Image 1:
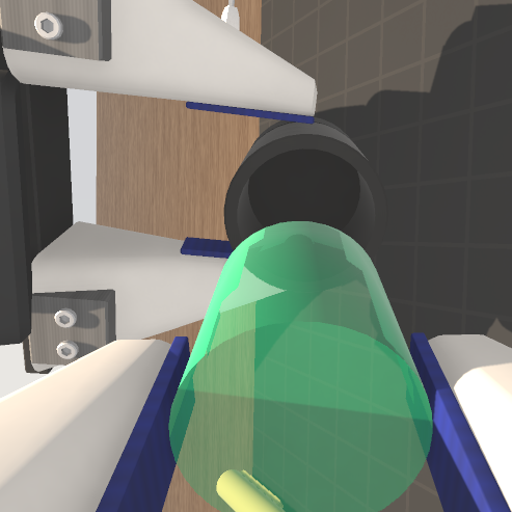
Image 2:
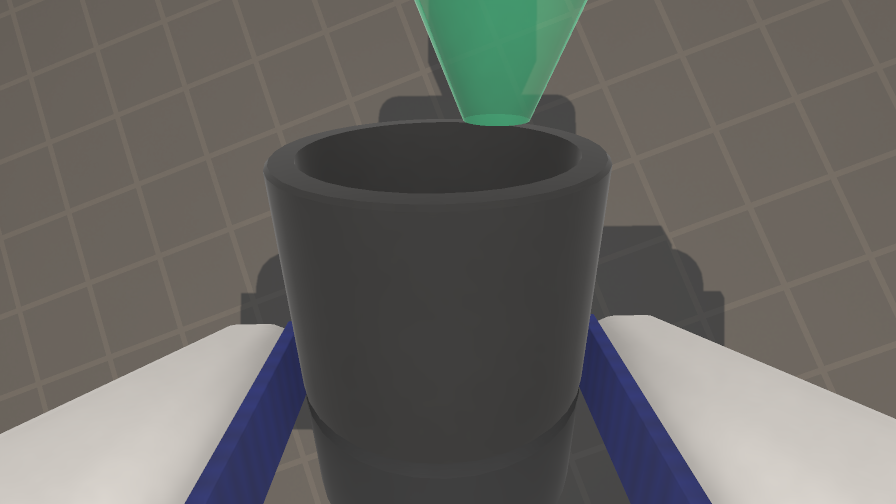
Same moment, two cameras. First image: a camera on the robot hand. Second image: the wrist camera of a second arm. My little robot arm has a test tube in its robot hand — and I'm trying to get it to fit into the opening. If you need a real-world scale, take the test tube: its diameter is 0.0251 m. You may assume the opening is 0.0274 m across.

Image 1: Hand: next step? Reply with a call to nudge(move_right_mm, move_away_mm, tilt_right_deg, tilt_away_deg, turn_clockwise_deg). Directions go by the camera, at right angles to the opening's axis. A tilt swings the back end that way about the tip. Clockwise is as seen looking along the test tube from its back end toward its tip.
nudge(1.7, -5.3, 0, 0, 0)
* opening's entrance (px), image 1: [306, 218]
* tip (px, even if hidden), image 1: [298, 249]
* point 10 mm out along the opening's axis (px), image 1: [307, 234]
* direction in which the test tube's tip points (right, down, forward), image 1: [-0.01, -0.37, 0.93]
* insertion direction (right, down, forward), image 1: [-0.01, -0.37, 0.93]
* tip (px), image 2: [496, 119]
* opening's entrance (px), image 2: [438, 148]
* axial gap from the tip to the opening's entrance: 2.8 mm
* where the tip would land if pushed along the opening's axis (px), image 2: [495, 149]
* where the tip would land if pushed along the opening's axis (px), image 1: [298, 244]

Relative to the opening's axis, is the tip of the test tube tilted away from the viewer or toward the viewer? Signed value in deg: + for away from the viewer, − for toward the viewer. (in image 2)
0
